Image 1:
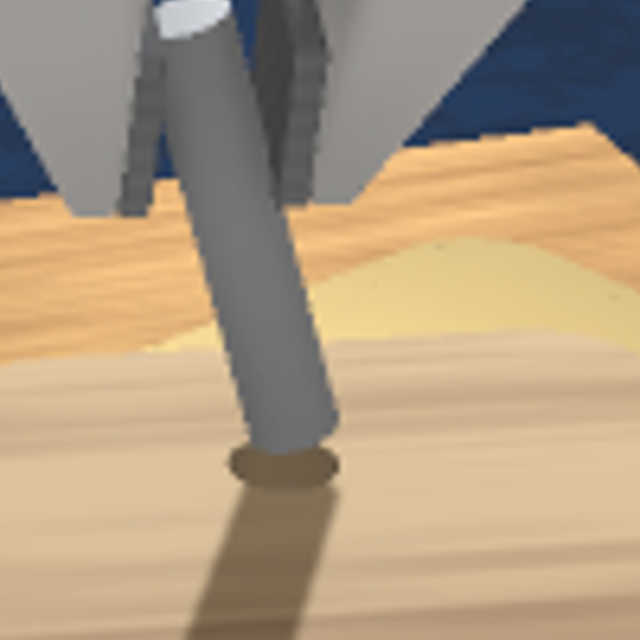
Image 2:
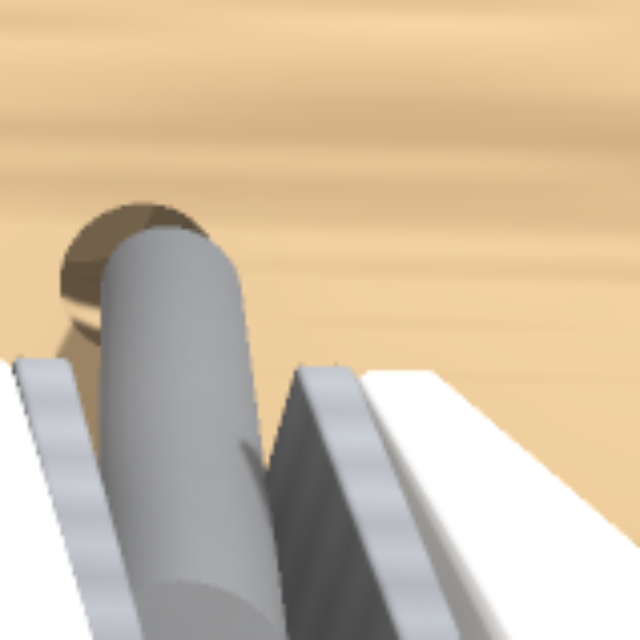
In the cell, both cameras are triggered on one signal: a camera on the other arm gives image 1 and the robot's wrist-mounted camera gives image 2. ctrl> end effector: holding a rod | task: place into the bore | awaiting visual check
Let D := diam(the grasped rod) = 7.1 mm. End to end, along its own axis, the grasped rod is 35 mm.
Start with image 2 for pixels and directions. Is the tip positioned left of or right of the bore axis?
right

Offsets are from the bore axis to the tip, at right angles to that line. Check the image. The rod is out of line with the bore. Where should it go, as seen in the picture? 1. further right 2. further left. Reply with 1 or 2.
2

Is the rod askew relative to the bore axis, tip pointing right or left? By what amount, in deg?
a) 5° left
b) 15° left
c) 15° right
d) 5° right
c

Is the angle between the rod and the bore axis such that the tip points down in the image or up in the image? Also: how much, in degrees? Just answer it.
down, 1°

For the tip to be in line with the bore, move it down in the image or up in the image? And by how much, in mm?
down, 1 mm
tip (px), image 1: [294, 428]
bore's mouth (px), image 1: [283, 463]
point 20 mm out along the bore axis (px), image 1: [292, 226]
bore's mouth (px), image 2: [140, 279]
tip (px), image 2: [171, 291]
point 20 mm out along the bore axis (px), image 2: [263, 468]
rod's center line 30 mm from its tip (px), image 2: [187, 594]
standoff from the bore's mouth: 3 mm
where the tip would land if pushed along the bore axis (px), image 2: [156, 270]
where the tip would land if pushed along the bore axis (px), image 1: [293, 459]

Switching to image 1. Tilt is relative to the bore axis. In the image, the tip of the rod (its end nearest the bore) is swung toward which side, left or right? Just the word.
right
